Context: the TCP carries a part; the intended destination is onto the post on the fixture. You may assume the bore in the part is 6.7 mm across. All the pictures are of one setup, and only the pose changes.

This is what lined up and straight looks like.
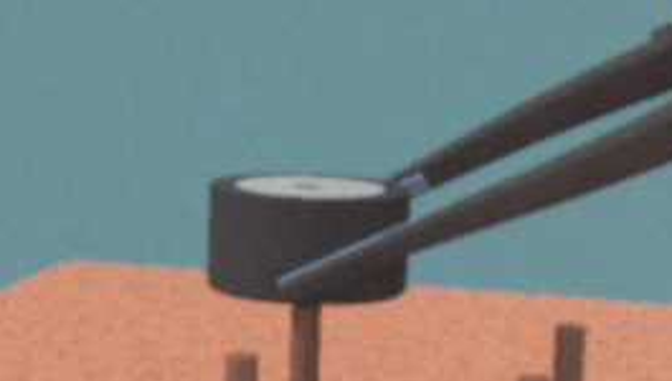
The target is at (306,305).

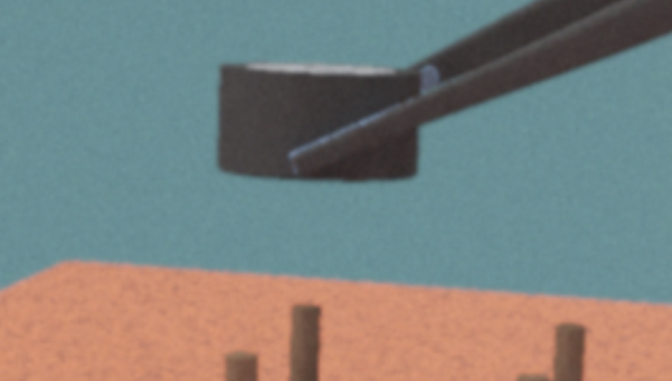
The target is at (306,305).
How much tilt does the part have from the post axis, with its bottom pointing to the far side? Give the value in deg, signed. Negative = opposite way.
-2
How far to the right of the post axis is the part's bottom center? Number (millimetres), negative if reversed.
1
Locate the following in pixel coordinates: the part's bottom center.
(317,173)

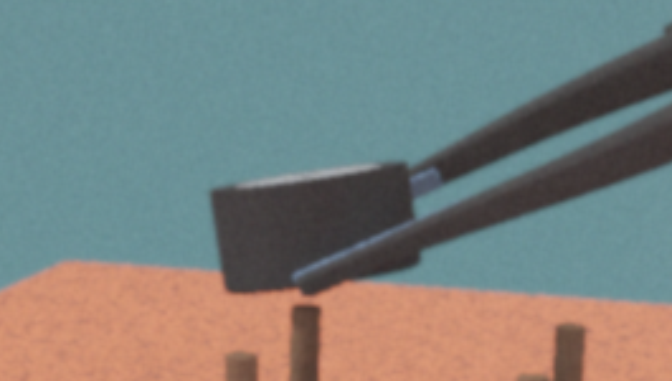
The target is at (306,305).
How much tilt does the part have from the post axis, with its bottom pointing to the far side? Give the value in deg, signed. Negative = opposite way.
-5
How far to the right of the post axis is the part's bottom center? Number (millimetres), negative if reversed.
3
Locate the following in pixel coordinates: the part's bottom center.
(323,278)

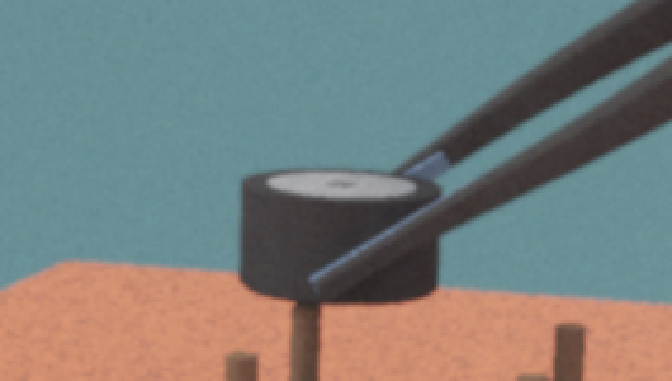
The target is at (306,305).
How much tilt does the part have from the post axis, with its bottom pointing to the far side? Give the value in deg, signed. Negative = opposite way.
2
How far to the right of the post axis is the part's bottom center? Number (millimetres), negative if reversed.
7
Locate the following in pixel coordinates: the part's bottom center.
(338,286)

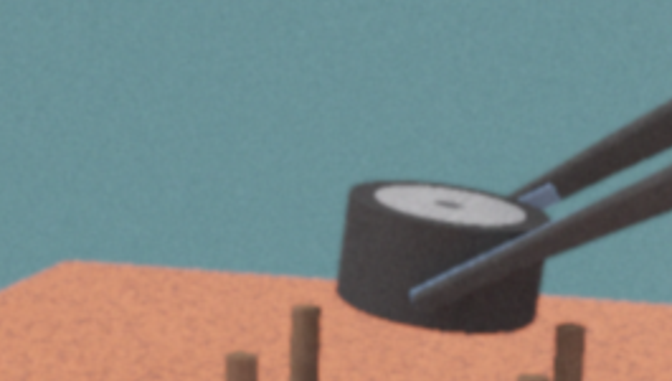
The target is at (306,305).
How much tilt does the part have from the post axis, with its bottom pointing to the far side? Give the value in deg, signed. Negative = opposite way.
4
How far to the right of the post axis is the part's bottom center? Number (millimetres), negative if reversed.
27
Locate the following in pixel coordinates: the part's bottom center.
(435,306)

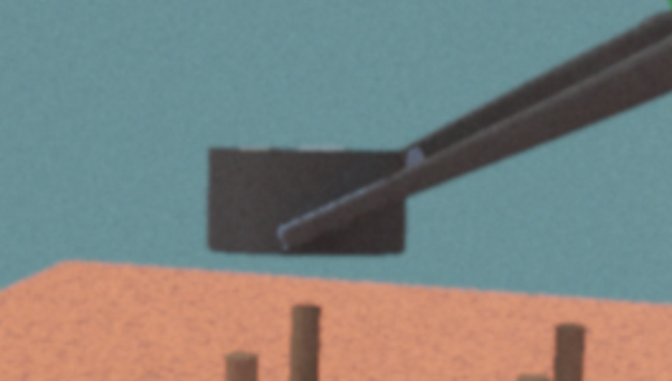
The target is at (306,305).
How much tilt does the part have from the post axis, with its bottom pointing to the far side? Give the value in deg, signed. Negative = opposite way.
-6
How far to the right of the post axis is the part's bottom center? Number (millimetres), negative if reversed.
0
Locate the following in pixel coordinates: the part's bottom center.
(306,252)

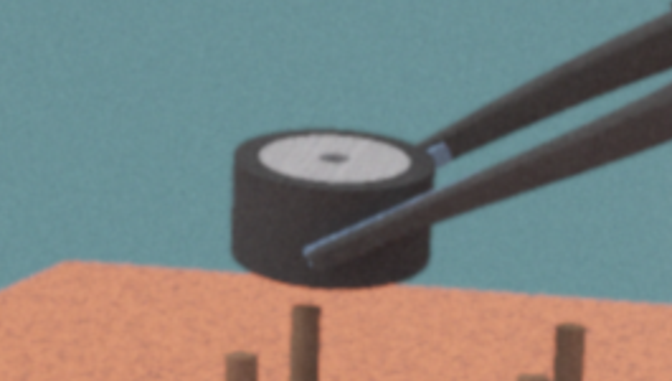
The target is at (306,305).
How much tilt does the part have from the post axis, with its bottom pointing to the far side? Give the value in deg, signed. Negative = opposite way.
10
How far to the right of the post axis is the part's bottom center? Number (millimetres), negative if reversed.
5
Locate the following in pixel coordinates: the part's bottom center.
(330,257)

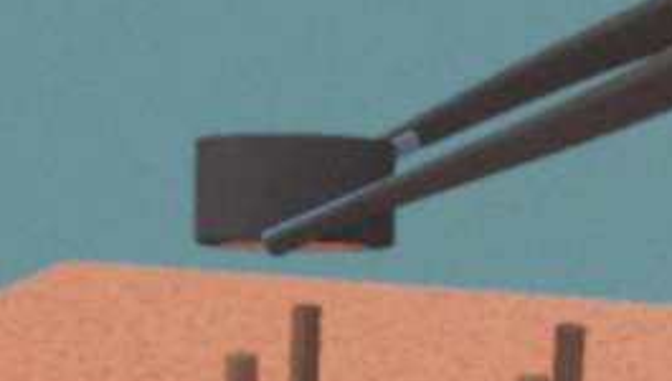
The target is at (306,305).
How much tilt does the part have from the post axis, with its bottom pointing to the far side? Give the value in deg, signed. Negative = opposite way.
-12
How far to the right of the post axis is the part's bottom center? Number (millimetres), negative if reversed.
-3
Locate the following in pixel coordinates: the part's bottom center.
(294,246)
